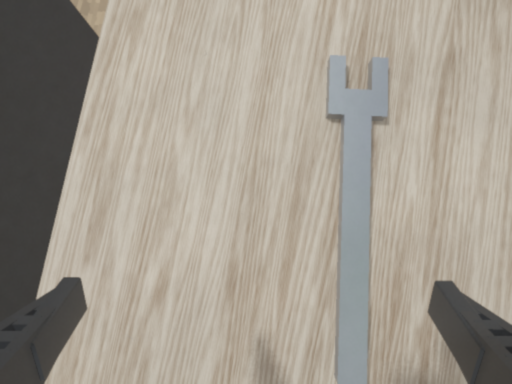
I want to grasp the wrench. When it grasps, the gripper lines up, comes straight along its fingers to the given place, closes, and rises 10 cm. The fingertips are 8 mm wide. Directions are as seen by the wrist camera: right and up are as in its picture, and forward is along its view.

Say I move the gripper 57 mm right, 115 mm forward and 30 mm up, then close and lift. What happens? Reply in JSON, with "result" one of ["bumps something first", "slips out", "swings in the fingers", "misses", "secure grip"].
{"result": "secure grip"}

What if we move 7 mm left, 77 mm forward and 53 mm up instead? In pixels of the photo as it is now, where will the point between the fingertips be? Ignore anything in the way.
[241, 134]

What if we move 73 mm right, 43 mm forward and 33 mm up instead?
[452, 176]

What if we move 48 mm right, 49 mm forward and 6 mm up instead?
[379, 245]
